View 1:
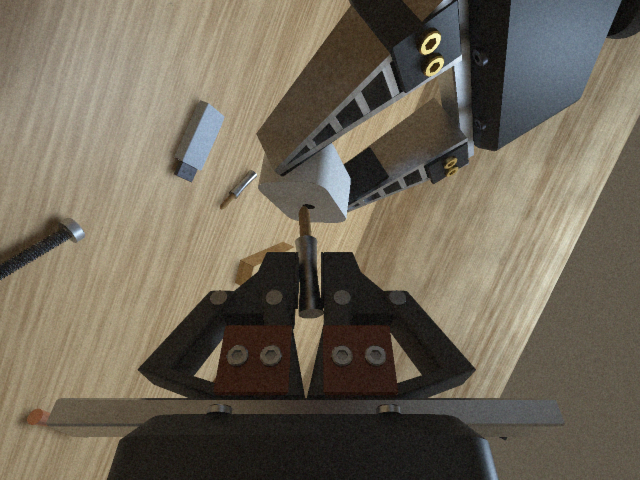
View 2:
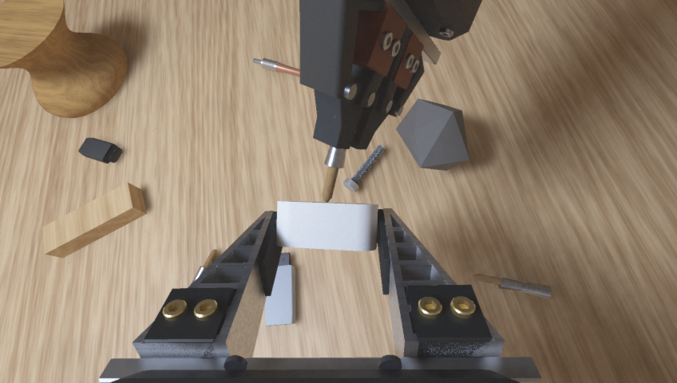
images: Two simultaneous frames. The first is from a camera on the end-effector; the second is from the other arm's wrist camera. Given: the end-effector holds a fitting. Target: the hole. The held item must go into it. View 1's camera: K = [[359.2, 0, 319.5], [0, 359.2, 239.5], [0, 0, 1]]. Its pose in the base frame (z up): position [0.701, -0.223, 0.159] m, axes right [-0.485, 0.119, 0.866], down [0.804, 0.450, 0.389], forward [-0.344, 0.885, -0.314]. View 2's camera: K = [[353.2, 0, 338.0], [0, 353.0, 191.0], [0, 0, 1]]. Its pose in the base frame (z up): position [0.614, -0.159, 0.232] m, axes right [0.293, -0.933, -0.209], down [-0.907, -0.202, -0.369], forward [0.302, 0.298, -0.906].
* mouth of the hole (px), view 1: [308, 206]
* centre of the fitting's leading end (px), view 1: [303, 207]
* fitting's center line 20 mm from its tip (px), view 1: [307, 255]
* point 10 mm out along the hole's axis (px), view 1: [304, 233]
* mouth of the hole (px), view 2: [325, 202]
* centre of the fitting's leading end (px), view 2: [325, 201]
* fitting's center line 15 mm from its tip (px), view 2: [334, 164]
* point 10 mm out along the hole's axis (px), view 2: [326, 176]
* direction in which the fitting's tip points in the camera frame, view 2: [-0.22, 0.93, 0.29]
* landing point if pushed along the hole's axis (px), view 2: [325, 202]
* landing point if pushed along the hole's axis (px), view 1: [304, 206]

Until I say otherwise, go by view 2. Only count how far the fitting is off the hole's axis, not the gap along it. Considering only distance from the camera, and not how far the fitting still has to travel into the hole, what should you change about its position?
Move it closer to the camera

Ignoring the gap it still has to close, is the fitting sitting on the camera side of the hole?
No

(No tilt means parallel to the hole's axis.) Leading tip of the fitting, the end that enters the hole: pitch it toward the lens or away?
Toward the lens

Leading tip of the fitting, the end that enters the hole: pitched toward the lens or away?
Away

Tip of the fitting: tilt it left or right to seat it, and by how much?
Right by 10.2°

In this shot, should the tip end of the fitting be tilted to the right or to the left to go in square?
It should be tilted to the right.
